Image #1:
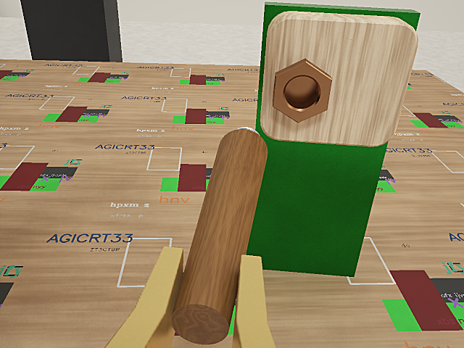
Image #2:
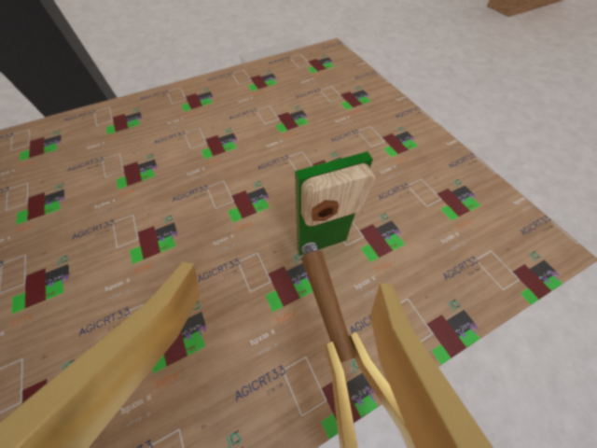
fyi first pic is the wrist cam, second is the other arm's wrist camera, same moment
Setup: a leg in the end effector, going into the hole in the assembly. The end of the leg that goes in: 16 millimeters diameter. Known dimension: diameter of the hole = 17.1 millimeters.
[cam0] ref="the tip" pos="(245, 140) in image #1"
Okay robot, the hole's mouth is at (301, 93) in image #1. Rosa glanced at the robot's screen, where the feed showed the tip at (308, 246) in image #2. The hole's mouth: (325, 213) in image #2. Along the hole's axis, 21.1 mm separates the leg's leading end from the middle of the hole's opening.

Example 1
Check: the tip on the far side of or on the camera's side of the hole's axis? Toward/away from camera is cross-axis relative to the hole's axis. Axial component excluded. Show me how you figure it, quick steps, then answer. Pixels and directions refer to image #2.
Image #2: tip at (308, 246), hole at (325, 213)
Image #1: tip at (245, 140), hole at (301, 93)
Let g be the gap along the axis, d the offset away from image #2's camera, and s the offset to the right in image #2
s ≈ -30.0 mm
In image #2 it looks 23.1 mm out along the axis: 0.88 g + 0.48 d + 0.03 s = 23.1
In image #1 it looks 15.7 mm out along the axis: 0.33 g + 0.94 d + 0.07 s = 15.7
Solving: g = 21.0 mm, d = 11.6 mm
Answer: Far side

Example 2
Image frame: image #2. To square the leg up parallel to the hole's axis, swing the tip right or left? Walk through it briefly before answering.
Tip at (308, 246)
50 mm back along its center line: (324, 292)
If it were straight, that would be at (327, 291)
The difference has a component of 3.2 px left
At about 1.05 px/mm, that's 3.2 / 1.05 = 3.0 mm
Its back end leans asin(3.0 / 50) = 3° that way, so its tip points right
Answer: Left

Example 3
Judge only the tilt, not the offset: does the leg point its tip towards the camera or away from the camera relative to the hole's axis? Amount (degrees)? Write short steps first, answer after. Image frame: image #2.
If it were straight, the leg would be seen about 66° from end-on
It's seen about 67° from end-on
Its back end leans 67 - 66 = 1° away from the camera, so its tip points towards the camera
Answer: 1 degree towards

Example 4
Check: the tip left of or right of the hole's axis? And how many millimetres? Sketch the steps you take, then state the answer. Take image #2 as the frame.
Tip at (308, 246), hole at (325, 213)
Gap along the axis ≈ 21.1 mm
Pushed straight in, it lands at (301, 229)
Its miss has a component of 28.5 px left
Scale that way ≈ 0.95 px/mm
Offset = 28.5 / 0.95 = 30.0 mm
Answer: 30.0 mm left
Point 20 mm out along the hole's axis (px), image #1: (304, 107)
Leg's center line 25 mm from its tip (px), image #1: (239, 166)
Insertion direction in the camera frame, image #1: [0.08, -0.49, 0.87]
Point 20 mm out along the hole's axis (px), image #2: (333, 229)
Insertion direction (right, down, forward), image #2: [-0.33, -0.81, 0.48]
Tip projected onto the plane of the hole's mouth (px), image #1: (247, 124)
